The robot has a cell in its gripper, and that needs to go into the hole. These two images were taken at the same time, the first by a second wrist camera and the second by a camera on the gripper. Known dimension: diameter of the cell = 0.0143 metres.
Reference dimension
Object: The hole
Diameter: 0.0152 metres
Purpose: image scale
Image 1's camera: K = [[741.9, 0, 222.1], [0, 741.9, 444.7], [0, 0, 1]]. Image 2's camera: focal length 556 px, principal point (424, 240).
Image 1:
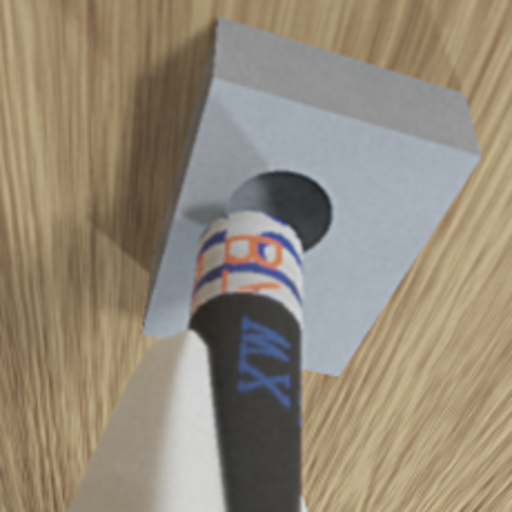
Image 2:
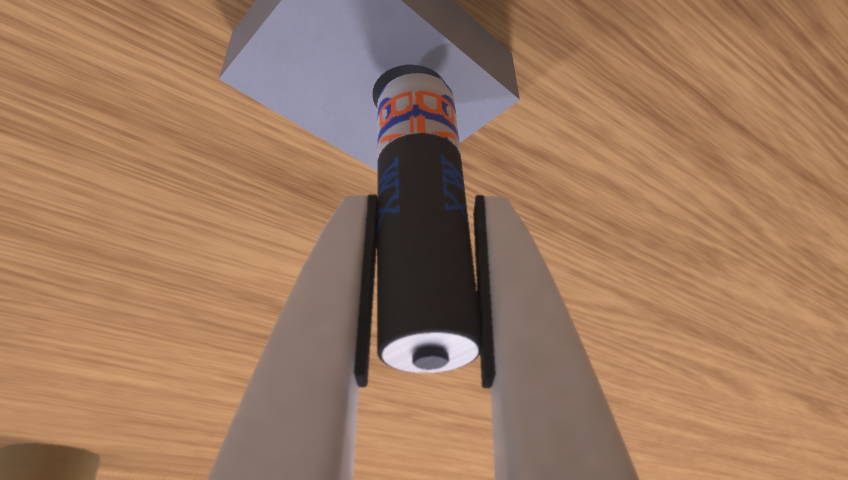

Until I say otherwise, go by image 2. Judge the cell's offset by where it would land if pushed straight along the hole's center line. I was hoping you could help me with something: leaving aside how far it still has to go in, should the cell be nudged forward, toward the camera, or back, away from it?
back
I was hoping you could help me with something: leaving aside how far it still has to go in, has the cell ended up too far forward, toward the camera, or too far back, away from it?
forward
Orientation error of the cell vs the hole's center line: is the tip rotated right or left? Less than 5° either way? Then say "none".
none
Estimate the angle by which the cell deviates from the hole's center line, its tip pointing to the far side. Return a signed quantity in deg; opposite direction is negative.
+1
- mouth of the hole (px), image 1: (279, 217)
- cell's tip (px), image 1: (249, 253)
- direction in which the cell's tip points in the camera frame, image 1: [0.06, -0.81, 0.58]
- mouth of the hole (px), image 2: (410, 96)
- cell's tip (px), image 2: (416, 103)
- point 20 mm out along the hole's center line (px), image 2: (411, 172)
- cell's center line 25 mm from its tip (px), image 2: (422, 208)
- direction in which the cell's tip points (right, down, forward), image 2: [-0.05, -0.82, 0.58]
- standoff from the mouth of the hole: 6.6 mm
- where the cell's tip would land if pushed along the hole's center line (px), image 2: (415, 79)
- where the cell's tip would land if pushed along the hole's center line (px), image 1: (250, 221)
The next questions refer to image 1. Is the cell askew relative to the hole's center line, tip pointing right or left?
right
